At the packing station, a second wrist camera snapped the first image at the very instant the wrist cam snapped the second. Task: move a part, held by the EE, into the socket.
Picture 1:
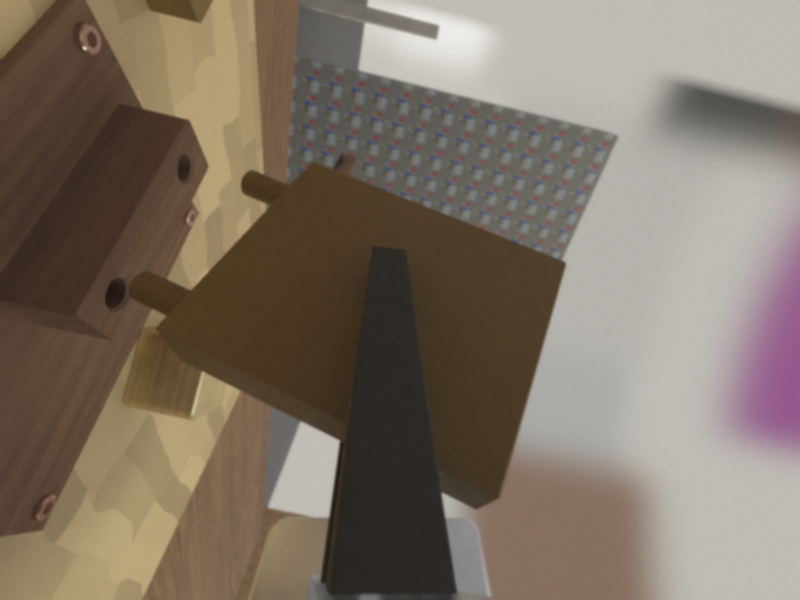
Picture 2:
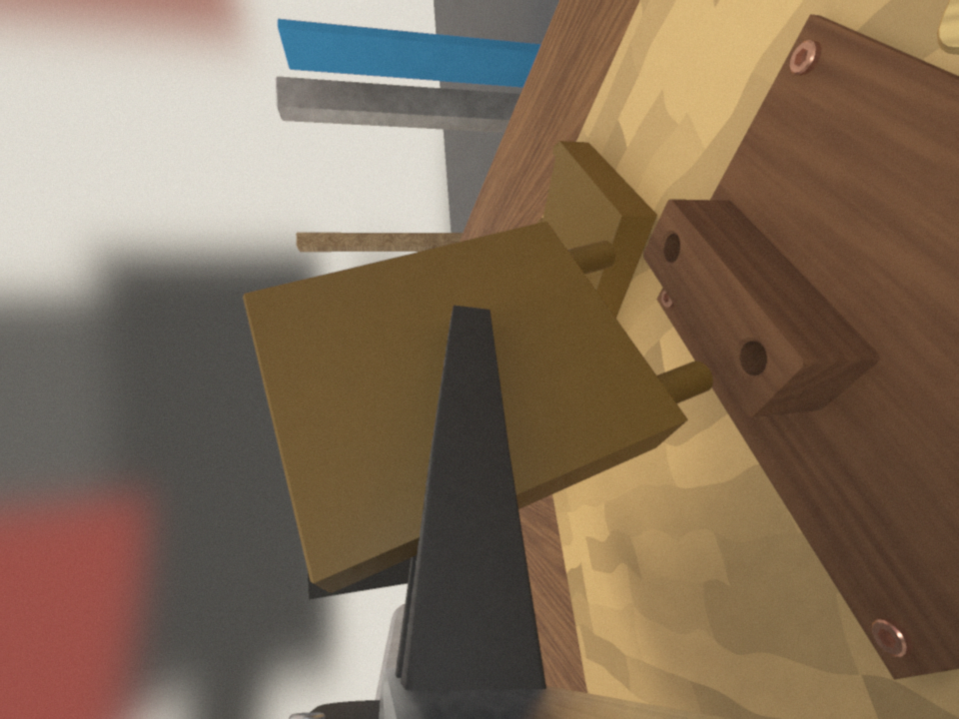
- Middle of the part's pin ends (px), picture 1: [199, 227]
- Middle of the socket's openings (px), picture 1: [155, 226]
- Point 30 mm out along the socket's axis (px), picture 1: [290, 257]
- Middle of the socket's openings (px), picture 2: [705, 297]
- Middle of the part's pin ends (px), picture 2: [651, 309]
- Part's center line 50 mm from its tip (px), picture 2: [420, 386]
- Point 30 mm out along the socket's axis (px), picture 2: [567, 301]
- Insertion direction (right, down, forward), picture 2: [0.97, -0.06, 0.22]
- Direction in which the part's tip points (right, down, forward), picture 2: [0.91, -0.30, 0.30]
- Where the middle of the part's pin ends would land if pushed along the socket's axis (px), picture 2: [697, 307]
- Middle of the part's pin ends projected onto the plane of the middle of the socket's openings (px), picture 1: [149, 216]
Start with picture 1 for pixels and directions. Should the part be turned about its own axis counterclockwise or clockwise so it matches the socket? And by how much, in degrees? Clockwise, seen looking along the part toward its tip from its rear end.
Counterclockwise, 8°
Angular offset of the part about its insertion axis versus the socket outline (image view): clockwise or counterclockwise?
clockwise
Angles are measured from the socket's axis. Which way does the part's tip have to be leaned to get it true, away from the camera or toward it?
Toward
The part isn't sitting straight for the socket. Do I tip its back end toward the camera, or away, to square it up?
Away
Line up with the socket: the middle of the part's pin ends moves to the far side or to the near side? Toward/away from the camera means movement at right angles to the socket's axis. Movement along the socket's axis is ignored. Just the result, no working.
Far side
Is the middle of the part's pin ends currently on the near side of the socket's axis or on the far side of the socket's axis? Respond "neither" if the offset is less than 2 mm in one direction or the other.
Near side
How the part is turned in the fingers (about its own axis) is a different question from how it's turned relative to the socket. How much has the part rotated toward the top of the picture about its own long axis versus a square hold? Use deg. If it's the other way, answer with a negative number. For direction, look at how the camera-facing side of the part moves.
-1
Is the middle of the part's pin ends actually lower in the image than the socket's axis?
No
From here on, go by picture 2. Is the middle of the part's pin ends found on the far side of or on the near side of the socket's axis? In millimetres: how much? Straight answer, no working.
Far side, 2.4 mm
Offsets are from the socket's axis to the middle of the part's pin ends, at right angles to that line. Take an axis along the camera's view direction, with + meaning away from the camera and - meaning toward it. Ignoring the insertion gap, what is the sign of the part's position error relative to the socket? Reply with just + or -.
+
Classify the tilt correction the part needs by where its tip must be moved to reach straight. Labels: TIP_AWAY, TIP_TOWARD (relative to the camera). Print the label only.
TIP_TOWARD
